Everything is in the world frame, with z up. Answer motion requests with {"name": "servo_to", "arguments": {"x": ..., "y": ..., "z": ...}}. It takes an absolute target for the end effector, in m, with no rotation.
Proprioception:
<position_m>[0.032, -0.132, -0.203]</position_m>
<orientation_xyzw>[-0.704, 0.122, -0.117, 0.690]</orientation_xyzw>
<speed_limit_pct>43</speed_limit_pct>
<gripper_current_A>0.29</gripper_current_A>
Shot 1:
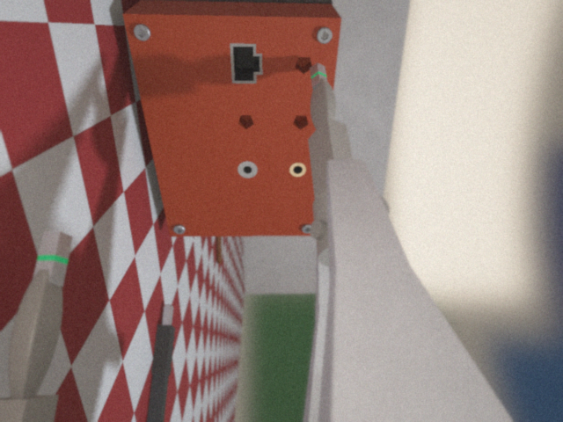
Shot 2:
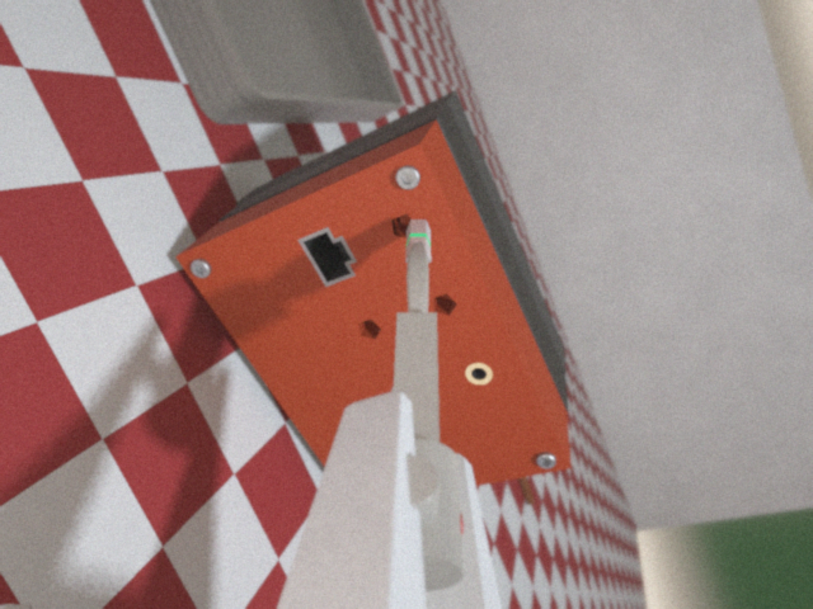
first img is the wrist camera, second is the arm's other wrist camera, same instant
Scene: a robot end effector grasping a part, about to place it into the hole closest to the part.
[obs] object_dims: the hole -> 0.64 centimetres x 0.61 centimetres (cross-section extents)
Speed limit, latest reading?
43%

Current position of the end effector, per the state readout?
[0.032, -0.132, -0.203]
